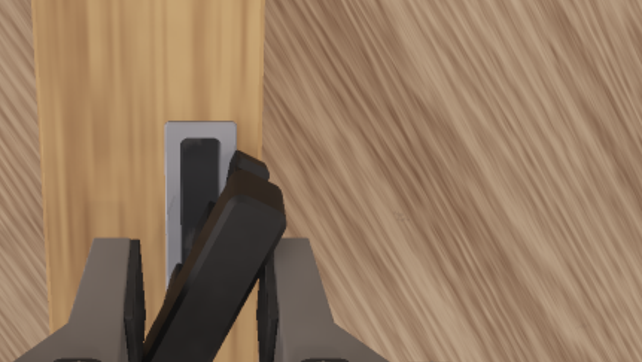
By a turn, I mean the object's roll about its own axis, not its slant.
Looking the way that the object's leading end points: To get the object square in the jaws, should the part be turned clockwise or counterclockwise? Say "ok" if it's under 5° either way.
Counterclockwise
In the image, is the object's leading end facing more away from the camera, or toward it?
Away
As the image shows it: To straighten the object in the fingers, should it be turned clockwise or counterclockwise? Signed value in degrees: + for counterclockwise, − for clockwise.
26
